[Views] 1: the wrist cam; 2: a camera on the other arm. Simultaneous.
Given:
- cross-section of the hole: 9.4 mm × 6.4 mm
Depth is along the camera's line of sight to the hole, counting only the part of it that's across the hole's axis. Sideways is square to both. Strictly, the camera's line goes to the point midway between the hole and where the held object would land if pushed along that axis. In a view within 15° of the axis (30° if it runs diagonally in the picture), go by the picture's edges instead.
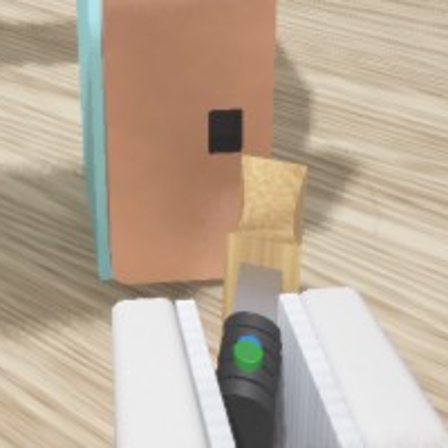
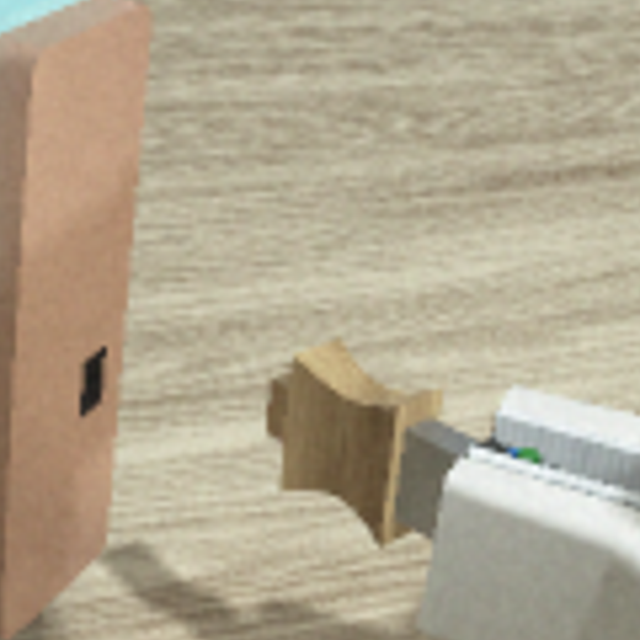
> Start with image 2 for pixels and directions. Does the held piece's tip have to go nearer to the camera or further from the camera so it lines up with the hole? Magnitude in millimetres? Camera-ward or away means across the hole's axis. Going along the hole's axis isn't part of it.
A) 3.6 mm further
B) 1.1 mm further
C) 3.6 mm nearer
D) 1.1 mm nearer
A
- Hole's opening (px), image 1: [225, 131]

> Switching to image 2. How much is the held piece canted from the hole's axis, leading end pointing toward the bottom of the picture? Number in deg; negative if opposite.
-8

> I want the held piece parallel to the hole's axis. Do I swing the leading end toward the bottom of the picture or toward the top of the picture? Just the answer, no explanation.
Down

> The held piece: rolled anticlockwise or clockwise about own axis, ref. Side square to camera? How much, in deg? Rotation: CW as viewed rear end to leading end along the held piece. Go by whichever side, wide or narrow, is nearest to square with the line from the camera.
Unclear from this view: somewhere between 12° anticlockwise and 52° anticlockwise. A closer look or another angle would help.
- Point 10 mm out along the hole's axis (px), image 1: [239, 164]
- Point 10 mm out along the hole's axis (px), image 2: [155, 403]

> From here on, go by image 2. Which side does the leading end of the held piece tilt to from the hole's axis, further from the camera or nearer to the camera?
Further

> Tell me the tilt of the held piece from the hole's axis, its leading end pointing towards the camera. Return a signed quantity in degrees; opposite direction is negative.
-20
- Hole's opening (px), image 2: [92, 382]
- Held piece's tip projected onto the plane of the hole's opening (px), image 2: [95, 340]
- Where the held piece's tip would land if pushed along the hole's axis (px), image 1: [225, 99]
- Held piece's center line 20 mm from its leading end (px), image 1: [261, 292]
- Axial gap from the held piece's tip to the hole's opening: 28.4 mm
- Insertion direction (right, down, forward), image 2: [-0.90, -0.21, 0.38]
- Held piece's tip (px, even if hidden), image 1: [273, 201]

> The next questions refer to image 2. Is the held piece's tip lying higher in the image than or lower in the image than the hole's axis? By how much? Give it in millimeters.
5.7 mm higher
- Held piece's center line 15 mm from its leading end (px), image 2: [363, 443]
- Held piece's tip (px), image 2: [281, 401]

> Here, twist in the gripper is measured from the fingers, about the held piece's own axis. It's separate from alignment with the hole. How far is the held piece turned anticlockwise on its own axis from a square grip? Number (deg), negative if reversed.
-2
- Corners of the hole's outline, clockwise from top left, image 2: [83, 362], [106, 344], [101, 402], [79, 420]
